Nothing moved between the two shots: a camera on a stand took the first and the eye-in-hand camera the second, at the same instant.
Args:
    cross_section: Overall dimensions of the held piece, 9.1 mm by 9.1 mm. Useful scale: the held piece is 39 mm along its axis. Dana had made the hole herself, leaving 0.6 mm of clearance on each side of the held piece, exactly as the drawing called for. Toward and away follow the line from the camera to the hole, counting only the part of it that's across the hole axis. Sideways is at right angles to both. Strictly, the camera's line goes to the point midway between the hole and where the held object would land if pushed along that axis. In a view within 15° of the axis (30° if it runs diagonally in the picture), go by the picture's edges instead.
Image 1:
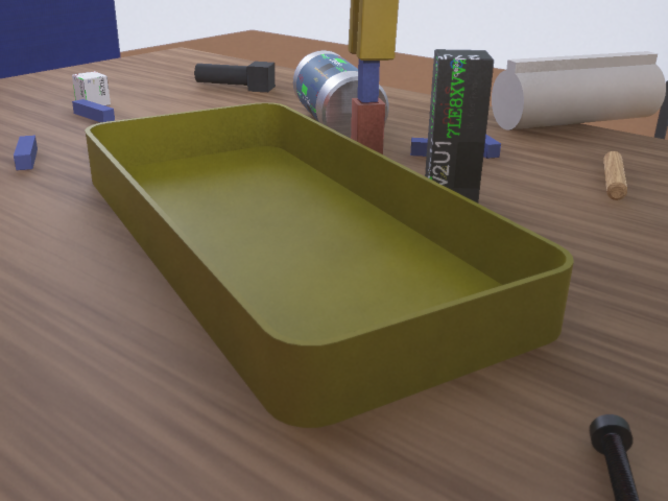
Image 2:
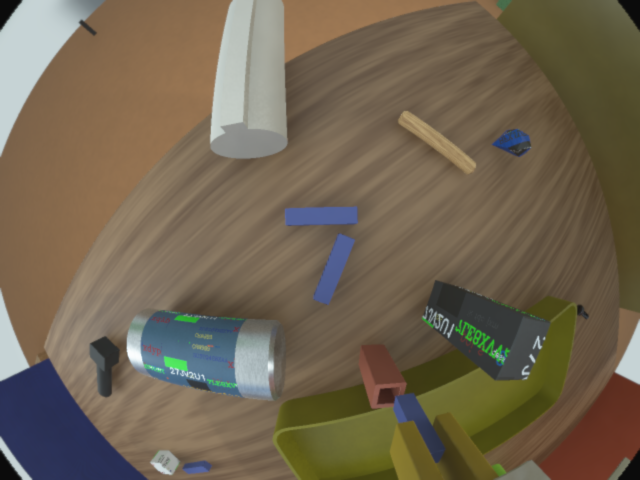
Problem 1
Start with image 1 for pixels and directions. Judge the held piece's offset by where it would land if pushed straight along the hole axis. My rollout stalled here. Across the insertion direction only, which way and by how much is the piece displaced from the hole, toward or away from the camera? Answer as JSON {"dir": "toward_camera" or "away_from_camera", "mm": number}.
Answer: {"dir": "toward_camera", "mm": 7.6}
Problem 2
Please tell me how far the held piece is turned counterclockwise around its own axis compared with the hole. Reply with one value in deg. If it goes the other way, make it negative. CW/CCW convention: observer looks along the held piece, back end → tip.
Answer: 2.6
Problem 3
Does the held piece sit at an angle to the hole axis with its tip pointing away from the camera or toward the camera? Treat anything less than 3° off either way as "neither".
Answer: neither
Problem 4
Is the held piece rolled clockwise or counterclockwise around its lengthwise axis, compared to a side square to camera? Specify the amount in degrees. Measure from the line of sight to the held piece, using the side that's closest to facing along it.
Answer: Hard to tell from this view: probably between 4.0° clockwise and 25.0° counterclockwise. A closer look or another angle would help.
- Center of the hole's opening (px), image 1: [368, 101]
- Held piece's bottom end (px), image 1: [367, 100]
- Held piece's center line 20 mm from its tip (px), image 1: [368, 63]
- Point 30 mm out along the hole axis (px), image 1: [370, 46]
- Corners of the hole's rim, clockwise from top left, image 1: [357, 99], [375, 98], [380, 103], [361, 103]
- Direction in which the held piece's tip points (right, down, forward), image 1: [-0.01, 0.90, 0.44]
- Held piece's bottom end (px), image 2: [403, 400]
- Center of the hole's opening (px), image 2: [388, 396]
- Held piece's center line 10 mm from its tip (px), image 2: [409, 413]
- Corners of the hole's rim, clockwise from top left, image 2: [380, 388], [400, 387], [396, 402], [376, 404]
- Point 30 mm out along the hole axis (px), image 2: [406, 438]
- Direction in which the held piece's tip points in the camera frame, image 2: [0.00, -0.03, 1.00]
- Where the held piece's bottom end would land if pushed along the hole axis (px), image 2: [401, 398]
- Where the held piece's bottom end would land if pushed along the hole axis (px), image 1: [367, 104]
